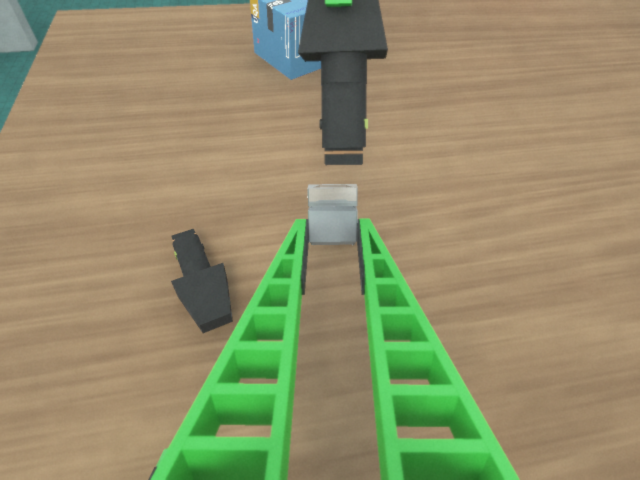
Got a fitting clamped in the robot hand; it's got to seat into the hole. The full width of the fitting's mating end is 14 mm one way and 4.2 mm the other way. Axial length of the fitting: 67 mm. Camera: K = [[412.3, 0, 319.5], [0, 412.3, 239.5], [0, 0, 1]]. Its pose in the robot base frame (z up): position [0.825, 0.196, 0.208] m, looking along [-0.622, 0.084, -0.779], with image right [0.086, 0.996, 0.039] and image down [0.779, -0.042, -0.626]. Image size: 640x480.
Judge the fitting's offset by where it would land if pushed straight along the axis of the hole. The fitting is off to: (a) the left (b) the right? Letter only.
b
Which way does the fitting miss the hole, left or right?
right
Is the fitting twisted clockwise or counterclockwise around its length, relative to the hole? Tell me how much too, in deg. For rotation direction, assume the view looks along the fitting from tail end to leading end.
clockwise, 5°
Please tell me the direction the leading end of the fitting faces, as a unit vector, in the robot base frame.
[0.61, 0.00, -0.80]
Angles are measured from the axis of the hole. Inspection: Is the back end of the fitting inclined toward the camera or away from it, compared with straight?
The back end is inclined 4° away from the camera.
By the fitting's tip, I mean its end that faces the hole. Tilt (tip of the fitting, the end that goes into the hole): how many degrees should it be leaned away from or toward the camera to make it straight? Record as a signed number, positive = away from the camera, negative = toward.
4°
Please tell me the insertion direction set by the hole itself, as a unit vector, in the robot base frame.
[0.55, 0.00, -0.84]
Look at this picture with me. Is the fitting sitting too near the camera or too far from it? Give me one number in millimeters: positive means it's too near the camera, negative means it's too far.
+11 mm
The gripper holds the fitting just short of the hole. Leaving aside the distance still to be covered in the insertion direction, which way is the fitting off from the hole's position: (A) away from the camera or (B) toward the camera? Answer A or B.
B
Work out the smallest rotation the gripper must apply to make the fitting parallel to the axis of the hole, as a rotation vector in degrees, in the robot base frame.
[0, 4, 0]
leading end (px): (344, 164)
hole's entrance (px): (332, 186)
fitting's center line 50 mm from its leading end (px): (343, 15)
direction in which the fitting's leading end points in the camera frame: [0.02, 0.97, 0.24]
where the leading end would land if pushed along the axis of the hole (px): (343, 191)
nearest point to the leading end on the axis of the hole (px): (332, 161)
